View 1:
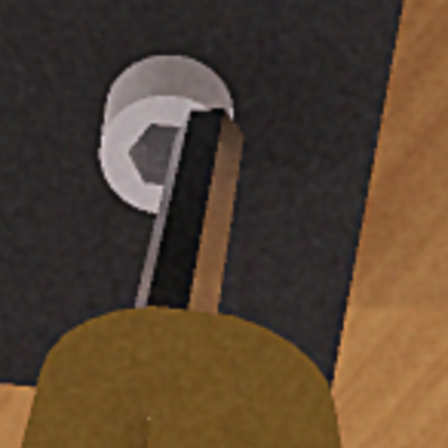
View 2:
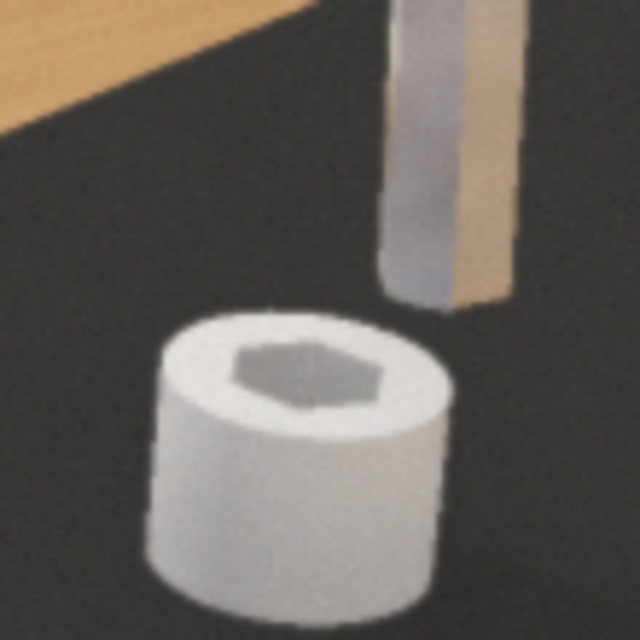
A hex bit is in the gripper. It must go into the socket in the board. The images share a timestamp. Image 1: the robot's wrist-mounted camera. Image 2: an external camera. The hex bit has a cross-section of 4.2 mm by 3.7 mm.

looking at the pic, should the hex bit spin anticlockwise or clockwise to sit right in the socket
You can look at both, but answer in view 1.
clockwise
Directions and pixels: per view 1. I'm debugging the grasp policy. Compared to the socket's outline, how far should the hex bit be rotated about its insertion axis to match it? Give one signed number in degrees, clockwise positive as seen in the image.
11°
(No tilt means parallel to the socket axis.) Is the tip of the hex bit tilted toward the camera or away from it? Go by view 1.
away
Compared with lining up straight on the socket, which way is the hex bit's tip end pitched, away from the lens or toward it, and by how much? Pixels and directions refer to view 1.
Away from the lens, 3°
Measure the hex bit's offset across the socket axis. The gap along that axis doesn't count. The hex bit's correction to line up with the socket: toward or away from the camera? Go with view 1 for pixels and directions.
Away
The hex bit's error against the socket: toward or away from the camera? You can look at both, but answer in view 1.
Toward
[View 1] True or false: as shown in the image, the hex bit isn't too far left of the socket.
True
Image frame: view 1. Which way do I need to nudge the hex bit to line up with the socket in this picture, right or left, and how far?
Left, 2.7 mm
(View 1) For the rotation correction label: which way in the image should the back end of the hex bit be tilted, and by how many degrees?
Right, 5°
